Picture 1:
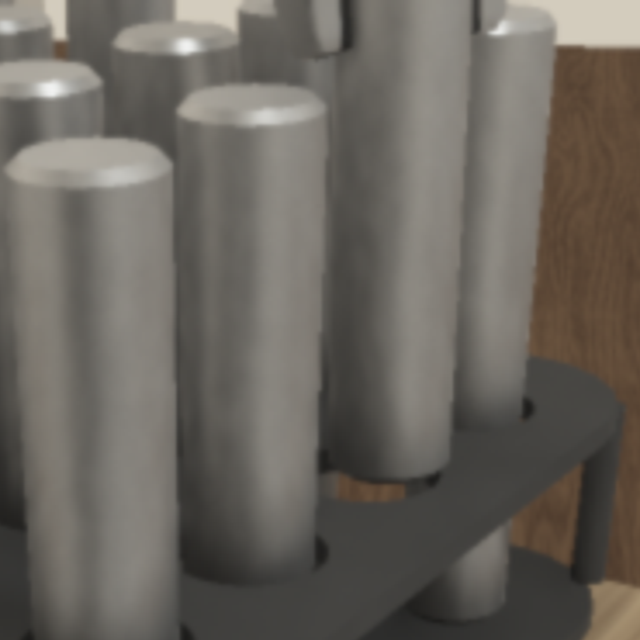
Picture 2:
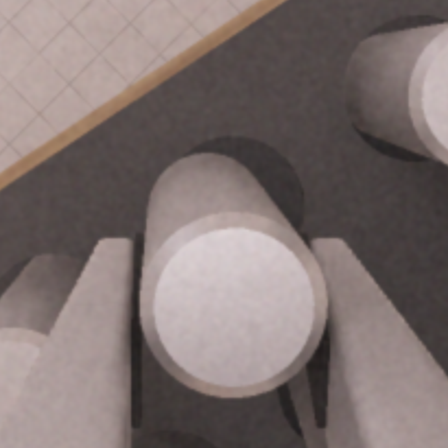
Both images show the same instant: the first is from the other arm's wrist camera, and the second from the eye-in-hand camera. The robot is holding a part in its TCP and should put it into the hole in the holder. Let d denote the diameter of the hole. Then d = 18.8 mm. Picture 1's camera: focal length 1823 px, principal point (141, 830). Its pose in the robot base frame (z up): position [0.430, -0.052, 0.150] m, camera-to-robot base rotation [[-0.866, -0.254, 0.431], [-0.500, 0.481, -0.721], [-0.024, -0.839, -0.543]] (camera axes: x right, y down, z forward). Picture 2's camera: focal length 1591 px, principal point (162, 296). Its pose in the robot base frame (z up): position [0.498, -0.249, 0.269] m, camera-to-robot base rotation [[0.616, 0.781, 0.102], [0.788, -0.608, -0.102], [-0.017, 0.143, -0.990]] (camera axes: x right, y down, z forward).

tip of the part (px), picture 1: (388, 465)
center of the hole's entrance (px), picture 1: (365, 472)
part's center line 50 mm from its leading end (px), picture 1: (401, 45)
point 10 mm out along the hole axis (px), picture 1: (369, 396)
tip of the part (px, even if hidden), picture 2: (206, 211)
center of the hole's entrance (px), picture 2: (232, 208)
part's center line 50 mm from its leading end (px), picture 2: (220, 260)
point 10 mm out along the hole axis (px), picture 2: (234, 215)
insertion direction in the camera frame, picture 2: [0.02, -0.14, 0.99]
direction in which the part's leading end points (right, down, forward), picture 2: [0.00, -0.15, 0.99]
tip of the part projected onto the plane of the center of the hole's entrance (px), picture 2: (206, 211)
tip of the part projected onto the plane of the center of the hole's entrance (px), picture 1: (388, 467)

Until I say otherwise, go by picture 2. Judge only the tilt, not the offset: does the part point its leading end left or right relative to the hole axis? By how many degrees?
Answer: left, 1°

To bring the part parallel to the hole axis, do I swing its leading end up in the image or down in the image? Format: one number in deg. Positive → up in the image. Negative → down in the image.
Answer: 0

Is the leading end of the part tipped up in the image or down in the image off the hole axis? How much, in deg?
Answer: 0°

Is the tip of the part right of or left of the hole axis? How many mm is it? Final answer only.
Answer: left, 3.4 mm

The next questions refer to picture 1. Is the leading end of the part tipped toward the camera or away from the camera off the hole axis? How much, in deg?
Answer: 0°

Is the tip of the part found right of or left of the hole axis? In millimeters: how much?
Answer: right, 2.8 mm

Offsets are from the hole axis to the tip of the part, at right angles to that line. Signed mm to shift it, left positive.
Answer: 2.8 mm
